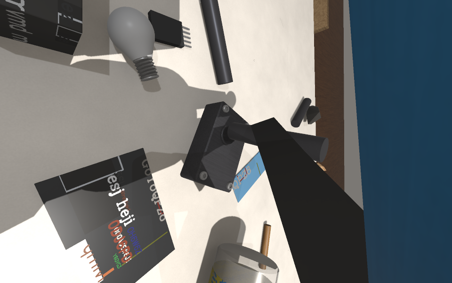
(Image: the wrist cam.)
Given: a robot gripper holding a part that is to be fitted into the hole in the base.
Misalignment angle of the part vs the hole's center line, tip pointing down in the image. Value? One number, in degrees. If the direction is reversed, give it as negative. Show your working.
Tip at (233, 130)
50 mm back along its center line: (288, 142)
If it were straight, that would be at (289, 129)
The difference has a component of 13.5 px down in the image
At about 1.48 px/mm, that's 13.5 / 1.48 = 9.1 mm
Its rear end leans asin(9.1 / 50) = 10° that way, so its tip points up in the image
So: -10

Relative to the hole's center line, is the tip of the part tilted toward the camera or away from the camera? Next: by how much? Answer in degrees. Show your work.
If it were straight, the part would be seen about 49° from end-on
It's seen about 49° from end-on
Its rear end leans 49 - 49 = 0°
So: 0°

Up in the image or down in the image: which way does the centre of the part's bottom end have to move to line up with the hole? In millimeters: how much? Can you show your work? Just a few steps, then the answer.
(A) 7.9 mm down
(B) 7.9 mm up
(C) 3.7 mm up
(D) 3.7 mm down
Tip at (233, 130), hole at (229, 135)
Gap along the axis ≈ 2.5 mm
Pushed straight in, it lands at (231, 130)
Its miss has a component of 4.3 px up in the image
Scale that way ≈ 1.15 px/mm
Offset = 4.3 / 1.15 = 3.7 mm
So: D
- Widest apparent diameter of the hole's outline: 18 px
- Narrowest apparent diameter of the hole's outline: 12 px
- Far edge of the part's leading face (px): (238, 130)
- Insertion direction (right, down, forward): [-0.73, -0.01, 0.69]
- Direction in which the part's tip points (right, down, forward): [-0.71, -0.19, 0.68]
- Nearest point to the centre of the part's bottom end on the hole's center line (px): (231, 135)
